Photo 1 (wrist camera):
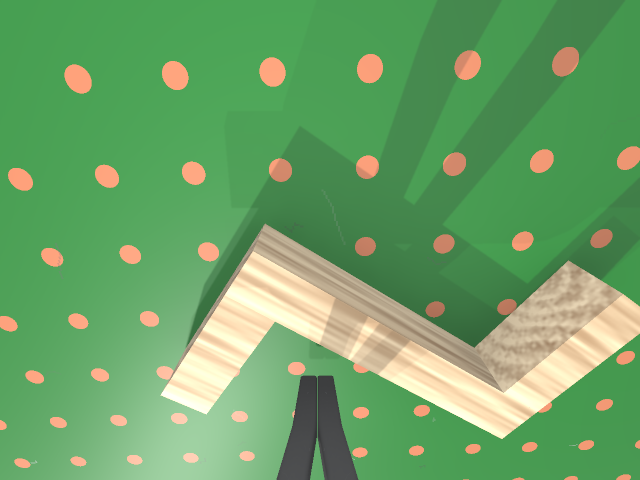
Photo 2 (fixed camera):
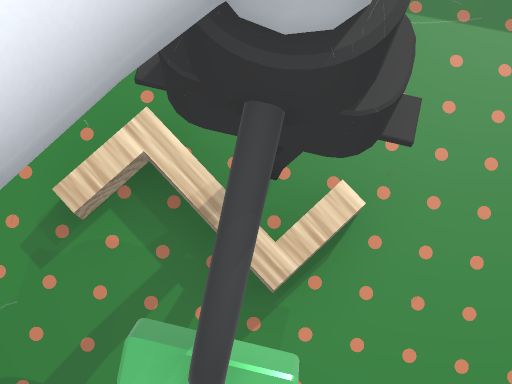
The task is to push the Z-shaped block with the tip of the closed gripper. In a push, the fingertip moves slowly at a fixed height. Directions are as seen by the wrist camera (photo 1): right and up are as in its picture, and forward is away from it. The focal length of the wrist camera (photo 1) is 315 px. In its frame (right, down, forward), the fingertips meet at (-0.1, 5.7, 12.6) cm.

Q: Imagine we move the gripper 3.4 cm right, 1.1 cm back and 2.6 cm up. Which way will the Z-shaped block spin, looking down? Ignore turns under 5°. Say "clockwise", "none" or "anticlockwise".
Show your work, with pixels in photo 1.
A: The push goes from (317, 383) to (408, 326).
In photo 1, it goes mostly right.
The center of mass is at (389, 336).
The push's line passes through the center of mass.
Pushing right, through the center of mass, slides it with almost no turn.
Answer: none
